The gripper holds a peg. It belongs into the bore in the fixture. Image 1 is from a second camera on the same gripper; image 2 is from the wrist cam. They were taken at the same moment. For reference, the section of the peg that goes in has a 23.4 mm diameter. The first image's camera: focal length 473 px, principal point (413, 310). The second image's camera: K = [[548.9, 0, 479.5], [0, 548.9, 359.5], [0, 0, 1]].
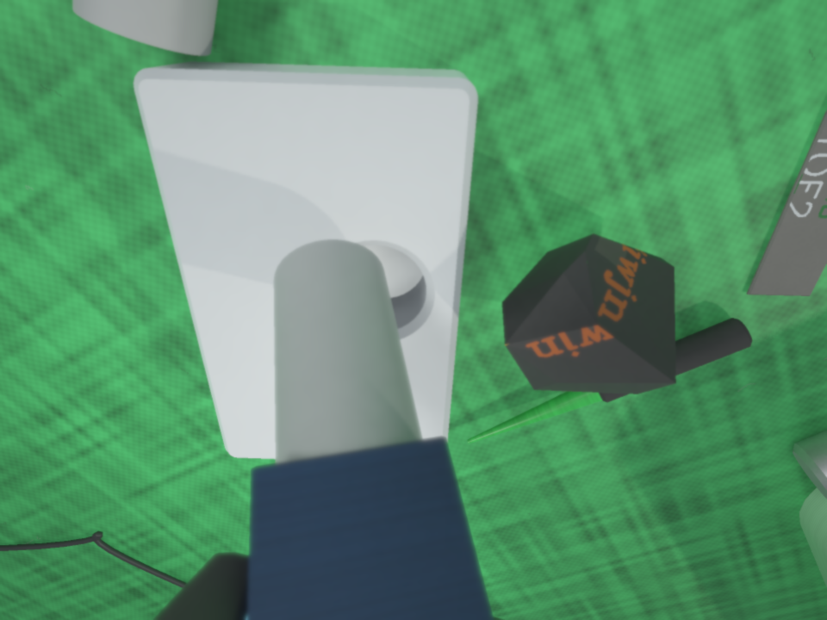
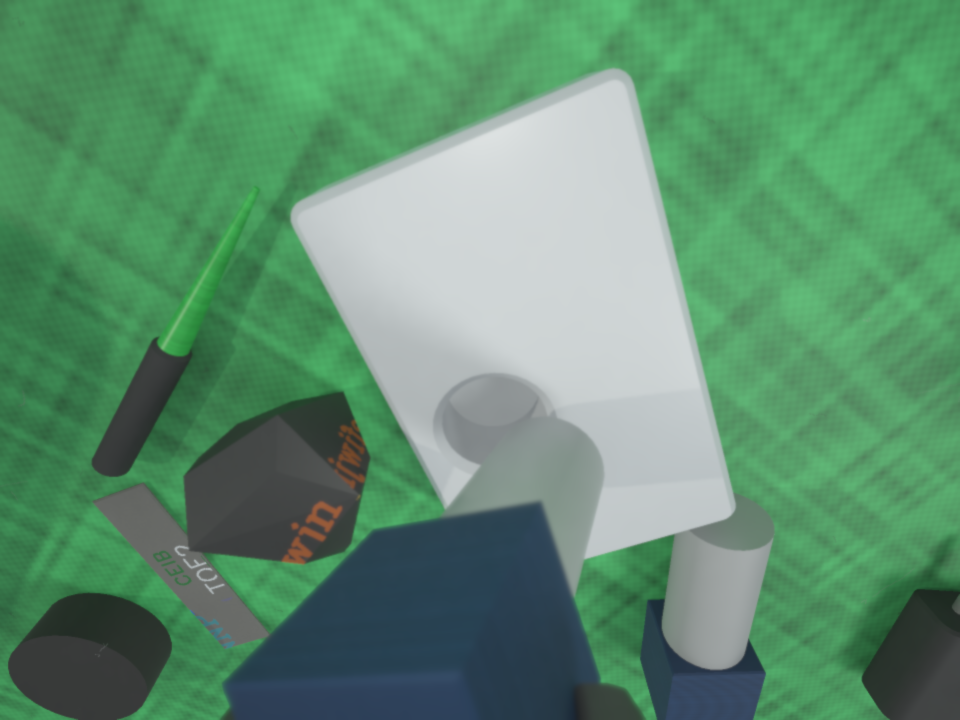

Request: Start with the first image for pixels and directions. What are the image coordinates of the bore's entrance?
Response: (376, 294)
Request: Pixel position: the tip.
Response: (330, 281)
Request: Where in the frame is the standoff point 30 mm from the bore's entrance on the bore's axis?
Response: (362, 373)
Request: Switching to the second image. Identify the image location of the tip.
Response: (548, 468)
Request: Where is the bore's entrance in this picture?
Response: (495, 428)
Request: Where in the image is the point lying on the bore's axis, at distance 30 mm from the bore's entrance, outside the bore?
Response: (499, 521)
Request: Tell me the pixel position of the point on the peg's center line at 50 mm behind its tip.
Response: (470, 624)
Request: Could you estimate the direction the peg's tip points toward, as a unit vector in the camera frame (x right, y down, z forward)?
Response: [0.32, -0.22, 0.92]
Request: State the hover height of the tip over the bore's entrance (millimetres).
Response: 9.2 mm
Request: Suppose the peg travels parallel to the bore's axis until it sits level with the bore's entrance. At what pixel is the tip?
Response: (544, 444)
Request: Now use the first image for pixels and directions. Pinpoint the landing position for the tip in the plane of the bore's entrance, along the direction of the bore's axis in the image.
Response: (337, 263)
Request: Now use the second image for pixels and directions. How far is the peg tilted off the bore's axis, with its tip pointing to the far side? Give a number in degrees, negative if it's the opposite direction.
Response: +15
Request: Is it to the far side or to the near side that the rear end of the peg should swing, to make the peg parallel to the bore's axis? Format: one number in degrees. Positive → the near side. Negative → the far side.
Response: -15
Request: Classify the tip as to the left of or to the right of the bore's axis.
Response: Right
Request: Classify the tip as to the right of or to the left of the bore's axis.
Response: Right
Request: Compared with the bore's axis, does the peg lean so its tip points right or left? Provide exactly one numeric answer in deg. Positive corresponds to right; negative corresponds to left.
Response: +17
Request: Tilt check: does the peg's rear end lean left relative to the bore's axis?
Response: Yes
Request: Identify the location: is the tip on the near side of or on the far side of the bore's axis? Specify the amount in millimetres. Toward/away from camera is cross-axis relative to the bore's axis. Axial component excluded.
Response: Far side, 5.7 mm
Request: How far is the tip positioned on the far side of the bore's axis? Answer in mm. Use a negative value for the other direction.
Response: +5.7
